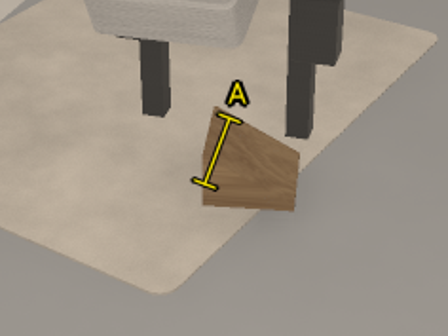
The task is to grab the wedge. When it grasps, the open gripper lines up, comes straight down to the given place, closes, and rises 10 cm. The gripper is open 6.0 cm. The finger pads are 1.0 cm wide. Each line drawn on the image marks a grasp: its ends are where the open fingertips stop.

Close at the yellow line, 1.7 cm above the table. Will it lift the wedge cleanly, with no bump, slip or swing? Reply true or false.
true
